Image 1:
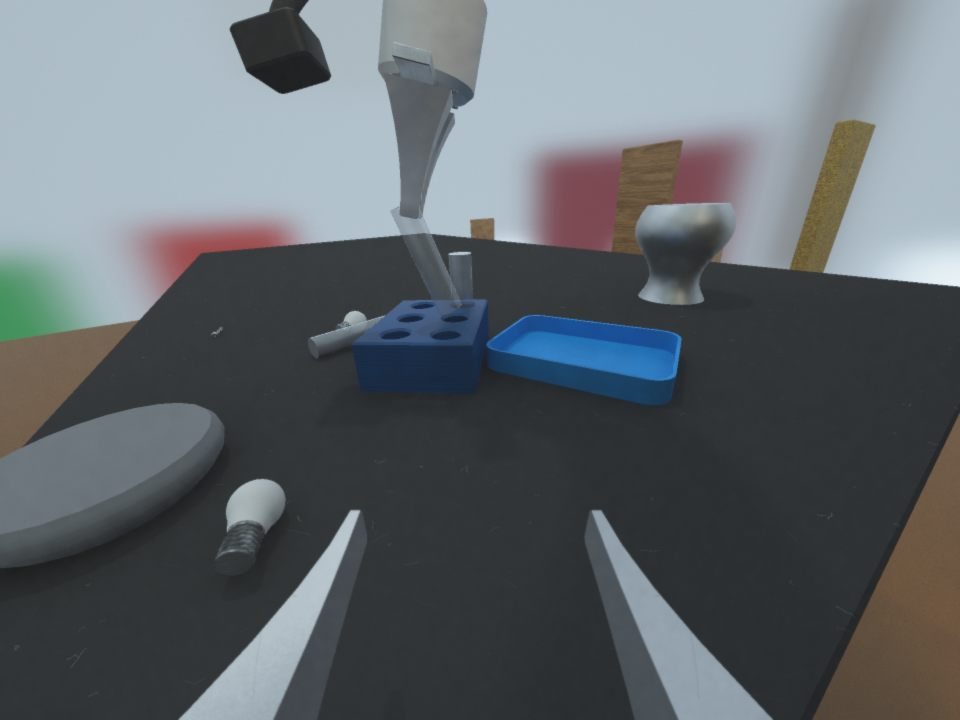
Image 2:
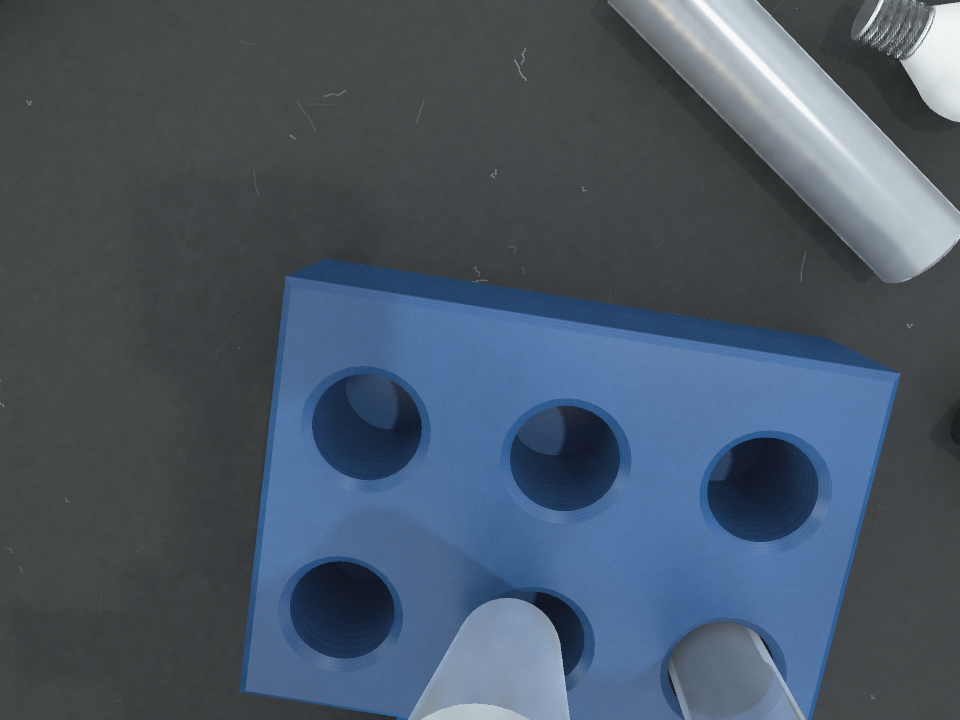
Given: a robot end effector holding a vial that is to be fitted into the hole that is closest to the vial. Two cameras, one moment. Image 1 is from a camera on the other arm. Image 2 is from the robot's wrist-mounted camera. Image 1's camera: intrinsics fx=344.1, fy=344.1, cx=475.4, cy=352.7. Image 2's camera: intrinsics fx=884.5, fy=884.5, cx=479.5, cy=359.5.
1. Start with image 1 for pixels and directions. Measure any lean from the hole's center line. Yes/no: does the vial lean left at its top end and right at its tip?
yes

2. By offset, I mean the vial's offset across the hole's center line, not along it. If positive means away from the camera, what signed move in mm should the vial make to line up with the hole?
+4.9 mm

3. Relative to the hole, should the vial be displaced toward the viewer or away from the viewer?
Away from the viewer

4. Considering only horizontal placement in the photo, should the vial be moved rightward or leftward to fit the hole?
It should be moved rightward.
